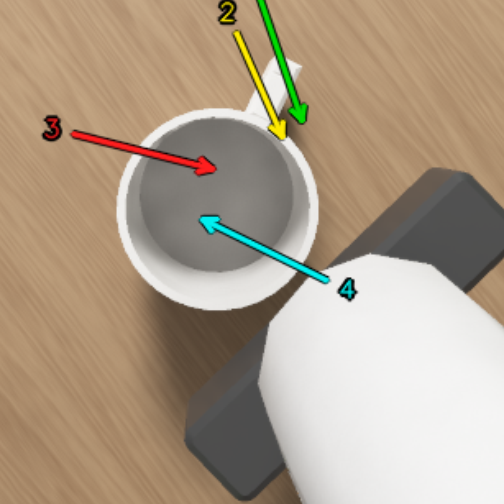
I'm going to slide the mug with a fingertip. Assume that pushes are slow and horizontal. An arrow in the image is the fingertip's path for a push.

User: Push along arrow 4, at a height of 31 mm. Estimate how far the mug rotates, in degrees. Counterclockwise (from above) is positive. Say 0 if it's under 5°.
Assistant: -26
